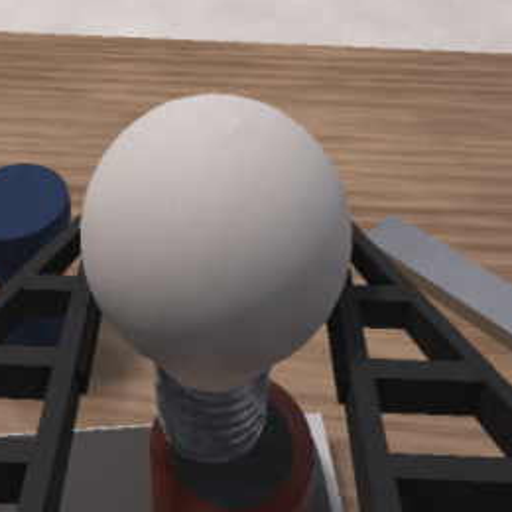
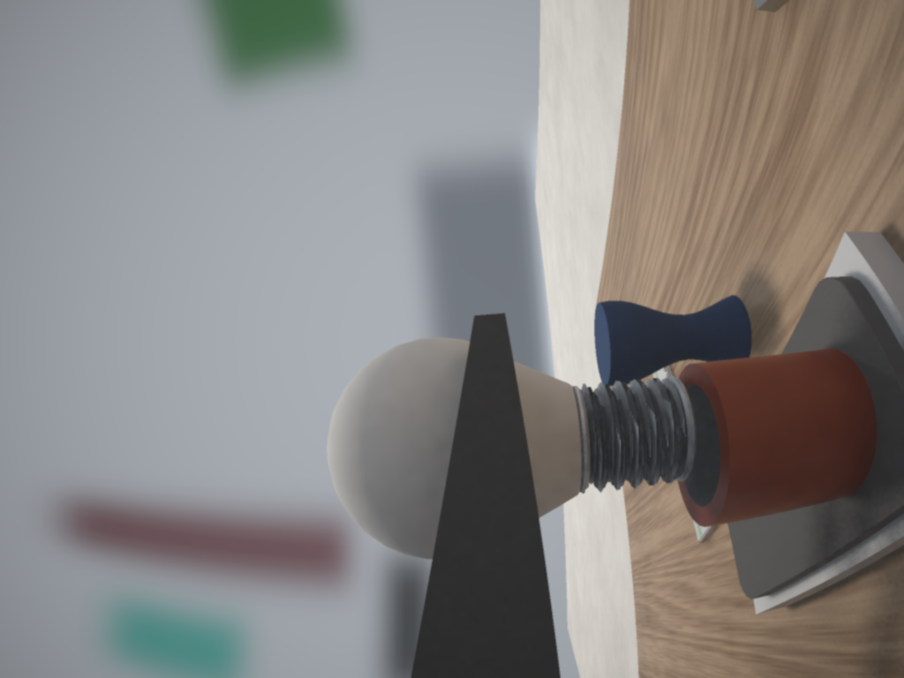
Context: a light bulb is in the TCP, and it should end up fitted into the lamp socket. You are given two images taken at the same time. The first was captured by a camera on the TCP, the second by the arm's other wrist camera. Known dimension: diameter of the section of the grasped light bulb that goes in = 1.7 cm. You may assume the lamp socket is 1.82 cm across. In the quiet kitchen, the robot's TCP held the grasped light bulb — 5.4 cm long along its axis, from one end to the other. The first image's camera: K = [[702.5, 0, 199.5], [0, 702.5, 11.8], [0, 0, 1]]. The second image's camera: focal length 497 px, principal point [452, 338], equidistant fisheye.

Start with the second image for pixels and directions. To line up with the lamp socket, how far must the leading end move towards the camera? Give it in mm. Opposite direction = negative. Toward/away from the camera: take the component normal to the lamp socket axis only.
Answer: 4.4

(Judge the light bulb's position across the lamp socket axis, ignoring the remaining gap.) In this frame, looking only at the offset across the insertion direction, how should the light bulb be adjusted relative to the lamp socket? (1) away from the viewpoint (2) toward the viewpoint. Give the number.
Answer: 2
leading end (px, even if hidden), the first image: [211, 410]
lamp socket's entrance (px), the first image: [231, 443]
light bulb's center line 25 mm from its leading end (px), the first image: [213, 296]
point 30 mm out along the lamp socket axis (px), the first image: [238, 302]
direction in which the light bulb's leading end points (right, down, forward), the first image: [-0.01, 0.88, 0.47]
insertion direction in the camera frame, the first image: [-0.01, 0.88, 0.47]
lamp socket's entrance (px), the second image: [696, 445]
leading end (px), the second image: [679, 428]
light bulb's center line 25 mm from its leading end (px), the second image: [520, 443]
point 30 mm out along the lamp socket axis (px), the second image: [494, 465]
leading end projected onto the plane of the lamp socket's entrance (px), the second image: [685, 427]
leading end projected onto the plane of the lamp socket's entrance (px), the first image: [211, 414]
